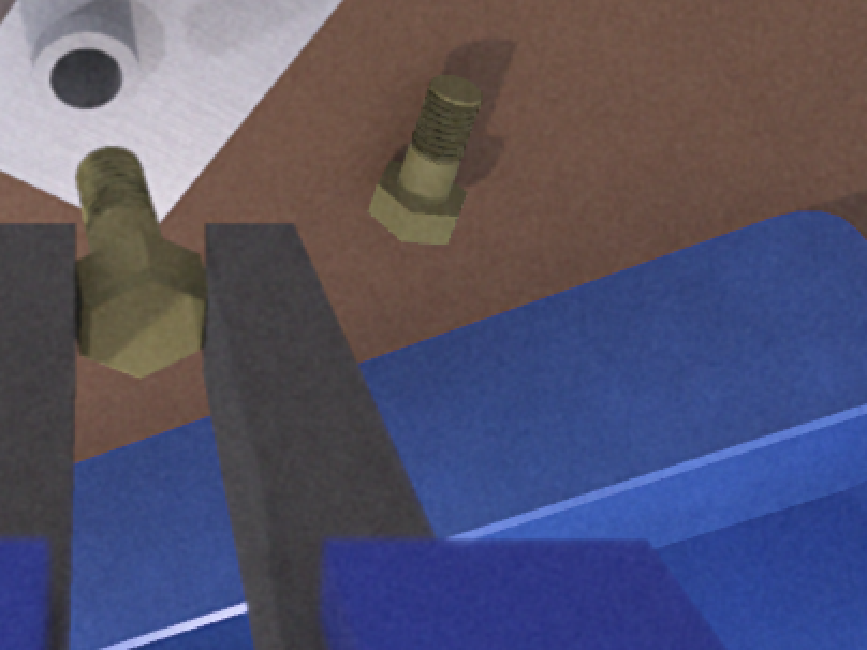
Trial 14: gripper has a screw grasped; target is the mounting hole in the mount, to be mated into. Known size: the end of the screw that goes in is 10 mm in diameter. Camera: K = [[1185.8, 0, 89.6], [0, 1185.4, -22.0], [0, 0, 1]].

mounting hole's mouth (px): (86, 79)
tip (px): (108, 172)
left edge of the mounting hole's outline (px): (49, 81)
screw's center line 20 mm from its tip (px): (131, 267)
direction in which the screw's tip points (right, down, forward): [-0.13, -0.47, 0.87]
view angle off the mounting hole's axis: 33°
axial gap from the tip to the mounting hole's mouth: 15.5 mm
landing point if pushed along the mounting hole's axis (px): (104, 109)
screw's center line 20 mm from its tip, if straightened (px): (116, 269)

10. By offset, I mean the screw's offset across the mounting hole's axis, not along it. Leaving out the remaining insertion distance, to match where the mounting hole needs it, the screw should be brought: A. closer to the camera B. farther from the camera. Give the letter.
A

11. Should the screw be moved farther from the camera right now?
No

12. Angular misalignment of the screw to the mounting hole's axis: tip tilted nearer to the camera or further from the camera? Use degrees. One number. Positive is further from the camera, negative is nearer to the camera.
0

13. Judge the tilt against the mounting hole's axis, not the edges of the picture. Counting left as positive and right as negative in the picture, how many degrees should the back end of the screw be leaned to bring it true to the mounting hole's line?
6°
